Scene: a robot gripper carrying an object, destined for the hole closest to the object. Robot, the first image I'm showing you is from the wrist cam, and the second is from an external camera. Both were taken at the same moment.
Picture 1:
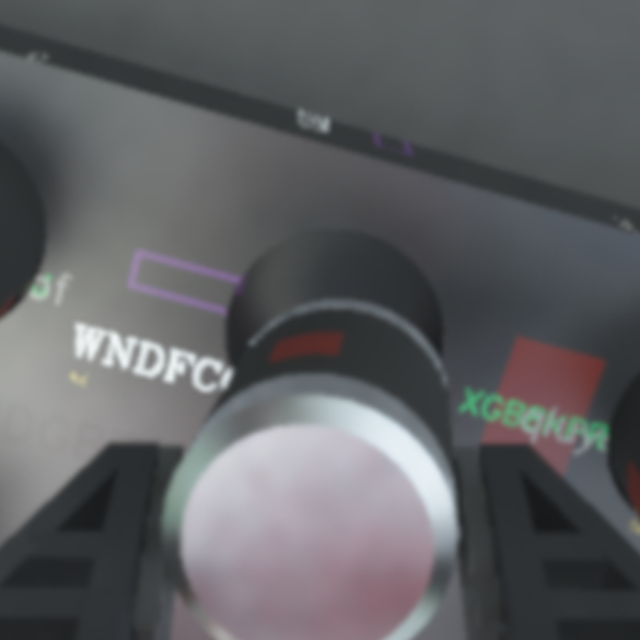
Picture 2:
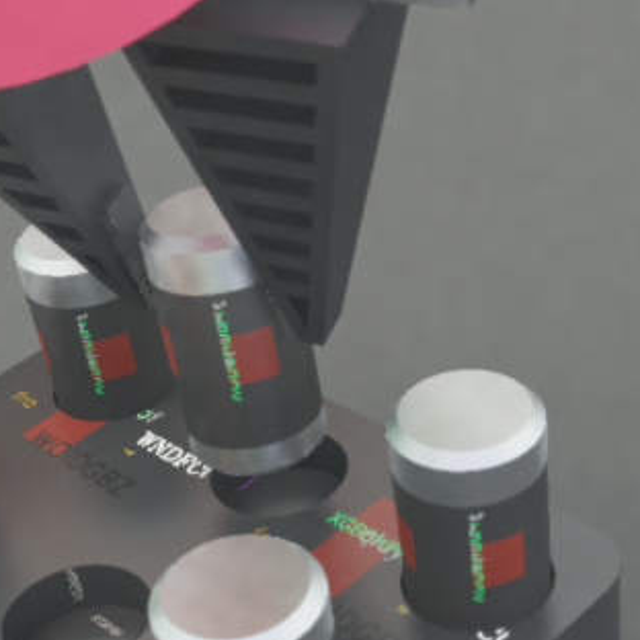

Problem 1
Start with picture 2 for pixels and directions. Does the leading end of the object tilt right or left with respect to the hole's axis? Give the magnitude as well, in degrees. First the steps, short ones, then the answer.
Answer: Leading end at (261, 443)
30 mm back along its center line: (230, 300)
If it were straight, that would be at (234, 307)
The difference has a component of 3.1 px left
At about 5.76 px/mm, that's 3.1 / 5.76 = 0.5 mm
Its tail end leans asin(0.5 / 30) = 1° that way, so its leading end points right
=> right, 1 degree
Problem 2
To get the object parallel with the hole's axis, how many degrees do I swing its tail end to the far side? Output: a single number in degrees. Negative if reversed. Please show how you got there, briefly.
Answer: Leading end at (261, 443)
30 mm back along its center line: (230, 300)
If it were straight, that would be at (234, 307)
The difference has a component of 9.1 px to the far side
At about 3.05 px/mm, that's 9.1 / 3.05 = 3.0 mm
Its tail end leans asin(3.0 / 30) = 6° that way, so its leading end points to the near side
=> -6
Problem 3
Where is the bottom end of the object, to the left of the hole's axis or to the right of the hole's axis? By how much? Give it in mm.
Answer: left, 2.4 mm
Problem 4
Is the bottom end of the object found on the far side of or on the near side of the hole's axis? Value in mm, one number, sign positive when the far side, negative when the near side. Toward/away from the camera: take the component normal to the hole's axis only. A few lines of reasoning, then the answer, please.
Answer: Picture 2: leading end at (261, 443), hole at (278, 470)
Picture 1: leading end at (341, 403), hole at (334, 337)
Let g be the gap along the axis, d the offset away from picture 2's camera, and s the offset to the right in picture 2
s ≈ -2.4 mm
In picture 2 it looks 5.6 mm out along the axis: 0.78 g + 0.62 d = 5.6
In picture 1 it looks 7.8 mm out along the axis: 0.28 g - 0.79 d - 0.55 s = 7.8
Solving: g = 10.7 mm, d = -4.4 mm
=> -4.4
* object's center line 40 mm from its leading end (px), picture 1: (313, 518)
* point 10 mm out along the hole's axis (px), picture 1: (334, 361)
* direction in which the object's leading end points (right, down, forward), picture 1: [0.07, -0.26, 0.96]
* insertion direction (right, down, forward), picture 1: [0.00, -0.33, 0.94]
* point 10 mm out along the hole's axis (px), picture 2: (271, 429)
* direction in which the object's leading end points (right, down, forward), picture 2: [0.13, 0.81, 0.58]
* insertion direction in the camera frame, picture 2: [0.10, 0.75, 0.65]
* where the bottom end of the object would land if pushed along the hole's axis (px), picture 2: (269, 486)
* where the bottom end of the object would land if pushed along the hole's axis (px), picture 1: (340, 375)
